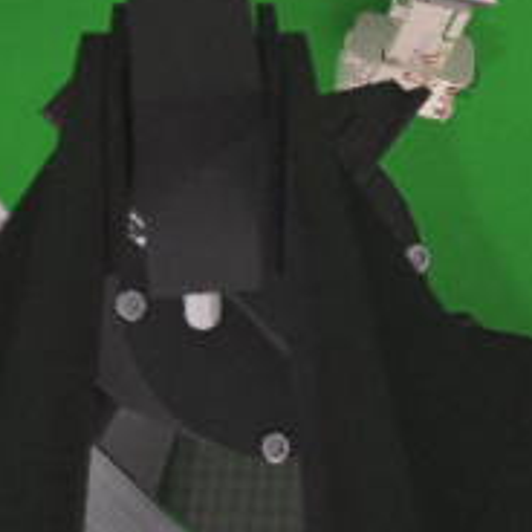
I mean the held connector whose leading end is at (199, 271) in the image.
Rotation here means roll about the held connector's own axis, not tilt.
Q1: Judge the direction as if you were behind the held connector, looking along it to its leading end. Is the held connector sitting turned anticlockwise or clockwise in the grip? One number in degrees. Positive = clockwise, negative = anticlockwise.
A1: -4
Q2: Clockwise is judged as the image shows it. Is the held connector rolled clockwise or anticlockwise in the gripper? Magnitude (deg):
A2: anticlockwise, 4°
